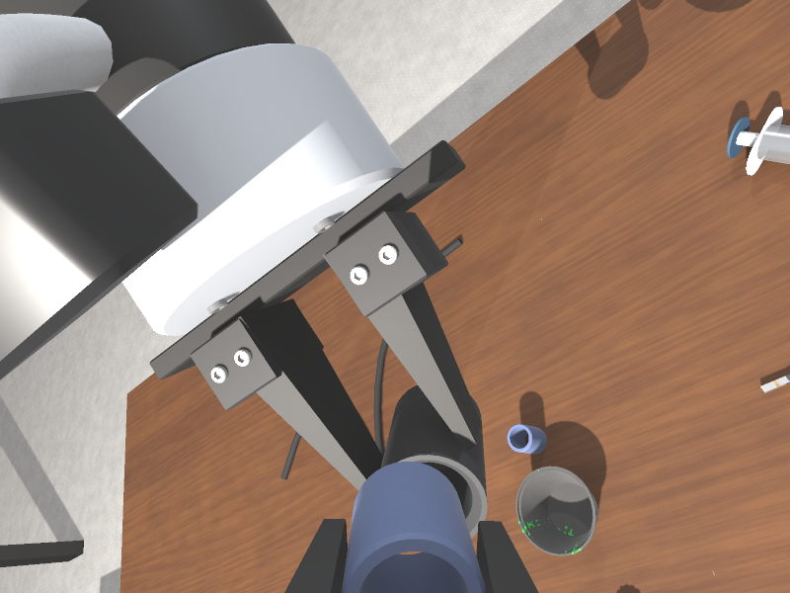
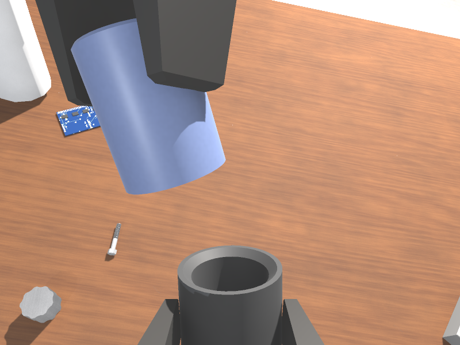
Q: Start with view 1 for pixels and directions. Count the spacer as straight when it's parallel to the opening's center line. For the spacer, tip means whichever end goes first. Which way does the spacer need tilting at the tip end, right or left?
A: Right
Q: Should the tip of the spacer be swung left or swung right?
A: It should be swung right.
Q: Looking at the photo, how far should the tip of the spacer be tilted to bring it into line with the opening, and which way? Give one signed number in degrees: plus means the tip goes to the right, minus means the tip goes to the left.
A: 6°
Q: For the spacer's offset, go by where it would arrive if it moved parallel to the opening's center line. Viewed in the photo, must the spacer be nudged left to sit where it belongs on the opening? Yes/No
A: No
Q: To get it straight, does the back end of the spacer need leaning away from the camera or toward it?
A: Away from the camera
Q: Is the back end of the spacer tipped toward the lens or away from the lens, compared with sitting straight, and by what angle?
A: Toward the lens, 14°
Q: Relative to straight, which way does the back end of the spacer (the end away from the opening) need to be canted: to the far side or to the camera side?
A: Far side
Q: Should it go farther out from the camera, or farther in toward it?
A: Farther out from the camera, 18.8 mm.
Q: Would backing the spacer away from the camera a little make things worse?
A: No
